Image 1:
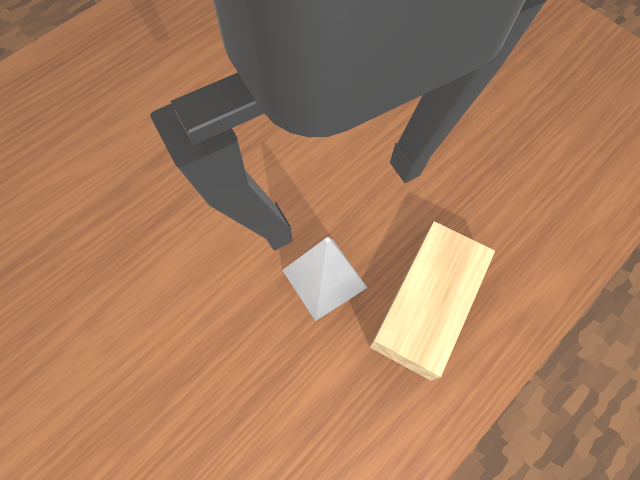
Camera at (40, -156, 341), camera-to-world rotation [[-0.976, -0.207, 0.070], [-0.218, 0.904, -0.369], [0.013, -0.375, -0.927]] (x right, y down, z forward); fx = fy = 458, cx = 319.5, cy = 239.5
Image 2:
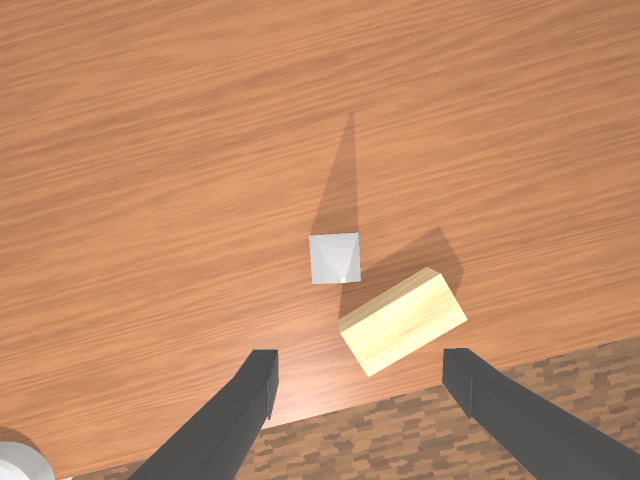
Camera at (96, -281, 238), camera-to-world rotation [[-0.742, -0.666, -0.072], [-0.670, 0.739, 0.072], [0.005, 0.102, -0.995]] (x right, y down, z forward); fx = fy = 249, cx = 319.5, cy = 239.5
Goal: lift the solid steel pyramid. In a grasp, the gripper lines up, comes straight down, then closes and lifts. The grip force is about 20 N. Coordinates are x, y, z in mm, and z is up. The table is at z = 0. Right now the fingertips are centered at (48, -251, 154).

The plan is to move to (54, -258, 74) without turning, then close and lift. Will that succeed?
Yes
